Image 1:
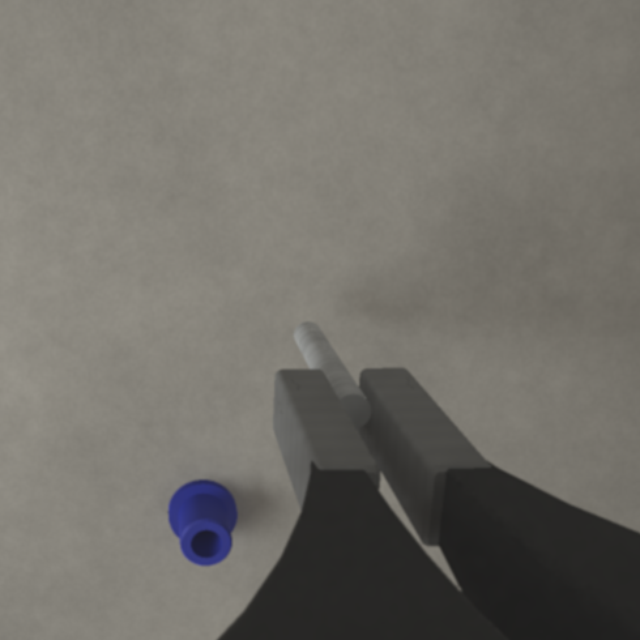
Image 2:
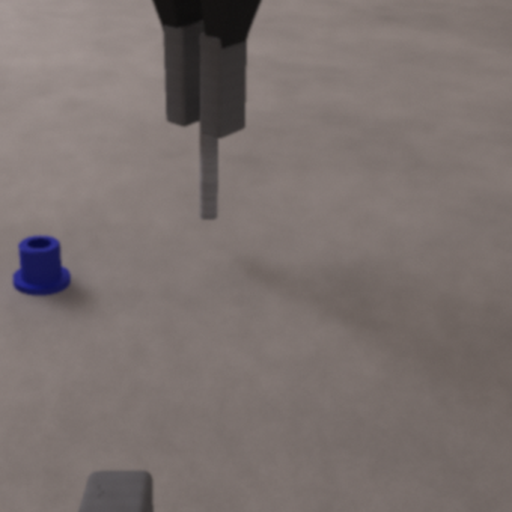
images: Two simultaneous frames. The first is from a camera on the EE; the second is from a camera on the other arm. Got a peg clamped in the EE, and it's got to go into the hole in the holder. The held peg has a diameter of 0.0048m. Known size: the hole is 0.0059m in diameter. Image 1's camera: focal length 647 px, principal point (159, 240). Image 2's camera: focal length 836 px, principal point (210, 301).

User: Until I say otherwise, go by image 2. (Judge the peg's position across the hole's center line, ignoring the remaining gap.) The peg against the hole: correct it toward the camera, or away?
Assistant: toward the camera
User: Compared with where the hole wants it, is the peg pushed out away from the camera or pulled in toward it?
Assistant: Pushed out
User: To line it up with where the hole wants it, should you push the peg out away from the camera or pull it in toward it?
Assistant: Pull in
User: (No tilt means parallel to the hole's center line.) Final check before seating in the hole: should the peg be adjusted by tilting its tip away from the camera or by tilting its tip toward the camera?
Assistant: It should be adjusted by tilting its tip 2° away from the camera.
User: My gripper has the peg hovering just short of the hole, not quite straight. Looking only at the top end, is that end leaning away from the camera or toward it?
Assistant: Away from the camera.
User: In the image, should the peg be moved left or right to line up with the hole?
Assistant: Left
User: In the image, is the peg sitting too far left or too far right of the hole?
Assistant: Right
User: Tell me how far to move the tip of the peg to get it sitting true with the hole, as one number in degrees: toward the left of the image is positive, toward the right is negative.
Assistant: 2°
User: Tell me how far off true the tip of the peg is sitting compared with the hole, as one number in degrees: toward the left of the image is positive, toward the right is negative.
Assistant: -2°
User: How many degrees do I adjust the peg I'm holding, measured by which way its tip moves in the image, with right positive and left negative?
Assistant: -2°
